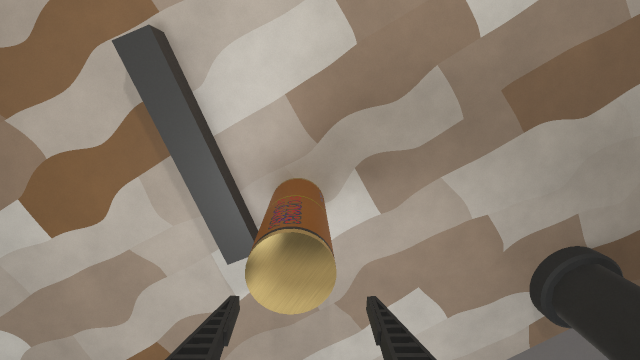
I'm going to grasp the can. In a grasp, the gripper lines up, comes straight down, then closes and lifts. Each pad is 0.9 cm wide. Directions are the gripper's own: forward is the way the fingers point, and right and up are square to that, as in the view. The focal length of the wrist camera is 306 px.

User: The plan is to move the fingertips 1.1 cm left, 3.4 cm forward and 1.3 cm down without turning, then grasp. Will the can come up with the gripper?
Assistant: No.

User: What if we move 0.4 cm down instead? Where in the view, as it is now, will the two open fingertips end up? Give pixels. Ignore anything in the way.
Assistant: [240, 309] and [365, 309]

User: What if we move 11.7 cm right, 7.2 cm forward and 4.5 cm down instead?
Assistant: [404, 296] and [486, 296]
